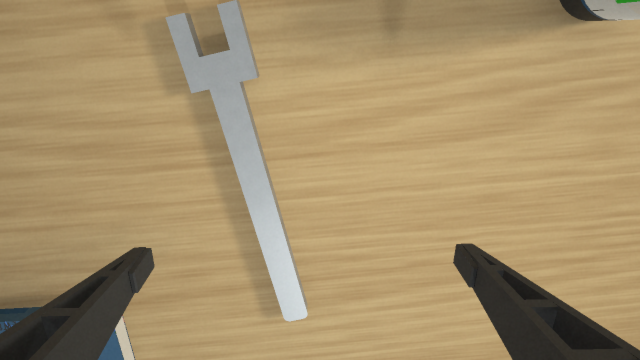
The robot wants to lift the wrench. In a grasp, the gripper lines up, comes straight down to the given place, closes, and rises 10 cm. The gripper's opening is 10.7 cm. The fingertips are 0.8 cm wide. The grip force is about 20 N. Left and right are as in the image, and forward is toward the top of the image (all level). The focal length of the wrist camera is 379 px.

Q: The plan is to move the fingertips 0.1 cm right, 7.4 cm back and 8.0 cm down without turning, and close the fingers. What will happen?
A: It swings in the fingers, since they grip too far from its center of mass.
